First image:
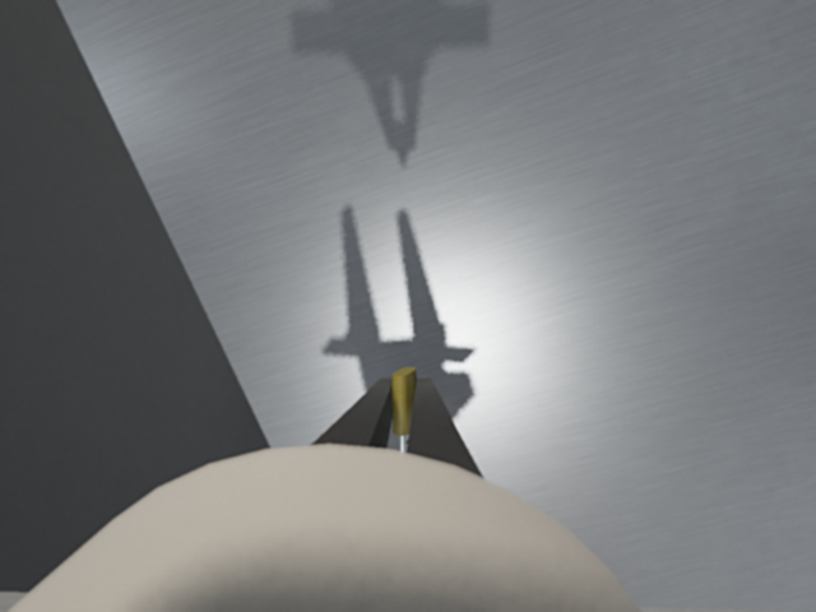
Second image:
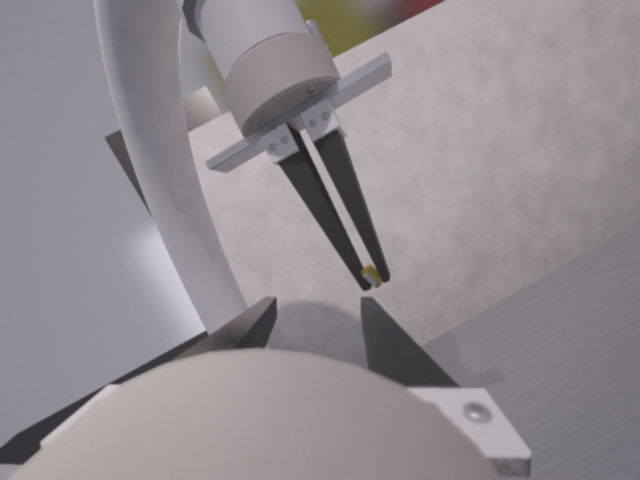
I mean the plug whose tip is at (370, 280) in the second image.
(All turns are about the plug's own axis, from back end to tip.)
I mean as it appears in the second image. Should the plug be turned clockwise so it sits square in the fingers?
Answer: Yes

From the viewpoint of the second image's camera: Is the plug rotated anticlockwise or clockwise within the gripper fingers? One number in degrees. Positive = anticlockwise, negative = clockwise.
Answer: 22

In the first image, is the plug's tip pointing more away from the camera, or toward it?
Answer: Away
